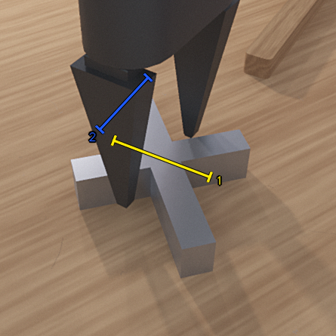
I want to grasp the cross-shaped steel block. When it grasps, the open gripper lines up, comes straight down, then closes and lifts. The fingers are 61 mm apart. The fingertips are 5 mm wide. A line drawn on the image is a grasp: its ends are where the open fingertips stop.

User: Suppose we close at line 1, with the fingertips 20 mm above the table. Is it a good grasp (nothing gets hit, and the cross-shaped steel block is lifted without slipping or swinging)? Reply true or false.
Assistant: true
